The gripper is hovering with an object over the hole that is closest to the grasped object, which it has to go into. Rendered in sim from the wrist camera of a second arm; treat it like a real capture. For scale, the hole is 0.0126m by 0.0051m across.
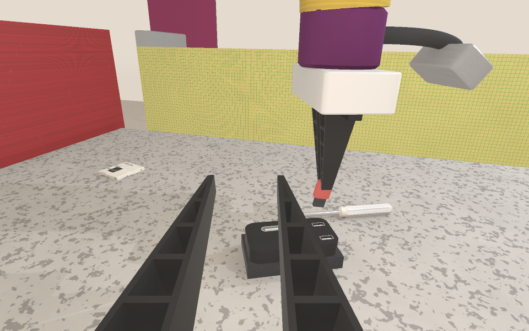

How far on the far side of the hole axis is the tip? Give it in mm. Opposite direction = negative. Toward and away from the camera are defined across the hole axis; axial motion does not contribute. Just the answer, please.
-1.2
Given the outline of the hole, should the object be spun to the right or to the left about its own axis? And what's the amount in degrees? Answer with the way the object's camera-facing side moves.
Hard to tell from this view: probably between 28° left and 12° right. A closer look or another angle would help.
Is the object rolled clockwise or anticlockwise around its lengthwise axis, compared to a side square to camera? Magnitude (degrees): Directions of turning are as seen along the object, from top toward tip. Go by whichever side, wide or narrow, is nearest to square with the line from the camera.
Unclear from this view: probably between 1° clockwise and 40° anticlockwise. A closer look or another angle would help.
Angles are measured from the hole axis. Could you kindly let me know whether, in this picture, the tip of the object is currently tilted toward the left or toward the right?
The tip is tilted toward the left.
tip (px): x=317, y=205
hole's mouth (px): x=318, y=224
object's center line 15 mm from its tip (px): x=321, y=194
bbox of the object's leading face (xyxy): [312, 204, 323, 207]
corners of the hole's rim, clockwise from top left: x=312, y=223, x=322, y=222, x=324, y=225, x=313, y=226
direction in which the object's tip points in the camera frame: [-0.18, 0.88, 0.45]
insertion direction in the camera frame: [-0.02, 0.93, 0.37]
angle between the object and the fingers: 11°
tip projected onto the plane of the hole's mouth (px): x=316, y=224
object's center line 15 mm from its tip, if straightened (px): x=319, y=193
